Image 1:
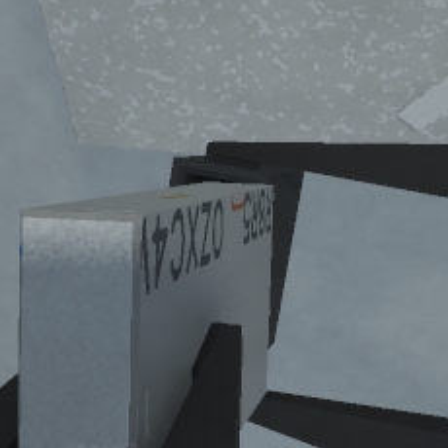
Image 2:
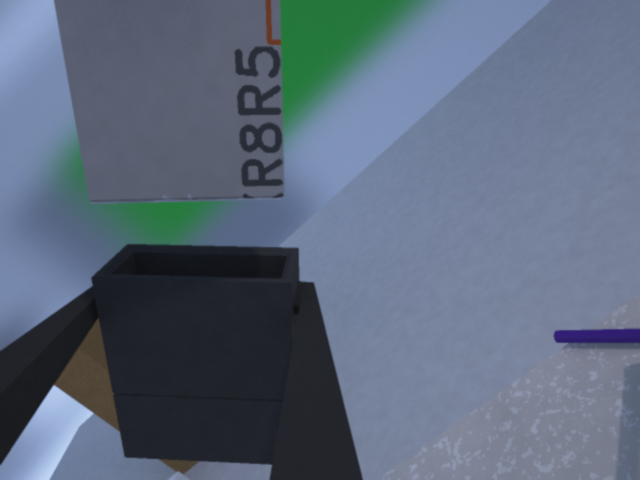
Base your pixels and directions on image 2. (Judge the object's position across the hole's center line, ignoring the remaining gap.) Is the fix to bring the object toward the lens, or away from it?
Away from the lens, 16 mm.
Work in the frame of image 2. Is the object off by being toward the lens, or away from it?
Toward the lens, 16 mm.
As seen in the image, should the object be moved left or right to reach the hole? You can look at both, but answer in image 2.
Right
